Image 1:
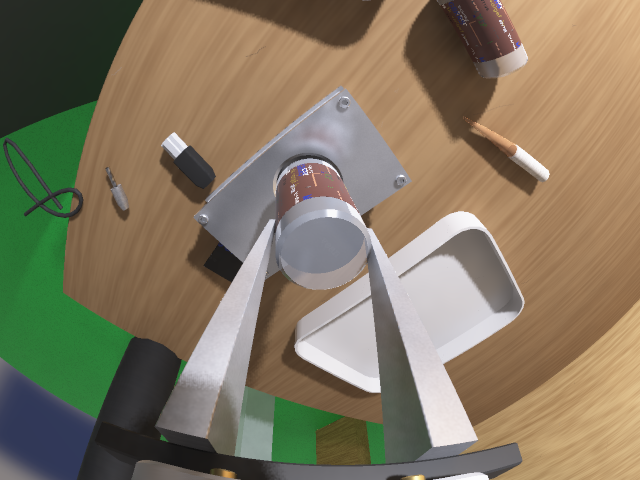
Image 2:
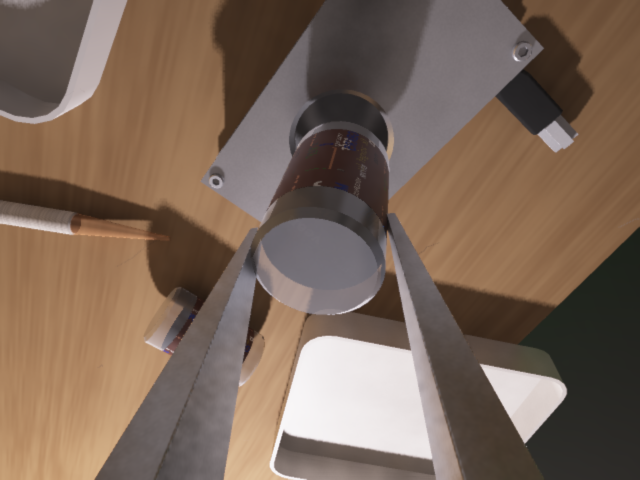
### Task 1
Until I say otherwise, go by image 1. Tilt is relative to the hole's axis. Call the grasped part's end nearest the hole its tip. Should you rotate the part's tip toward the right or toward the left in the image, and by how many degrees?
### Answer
Toward the right, 6°
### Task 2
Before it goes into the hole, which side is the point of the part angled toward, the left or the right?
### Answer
It's angled toward the left.
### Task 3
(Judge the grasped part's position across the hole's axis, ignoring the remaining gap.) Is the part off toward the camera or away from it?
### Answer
toward
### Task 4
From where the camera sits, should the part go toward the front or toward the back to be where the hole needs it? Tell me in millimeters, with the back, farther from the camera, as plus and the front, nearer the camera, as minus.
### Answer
+4 mm
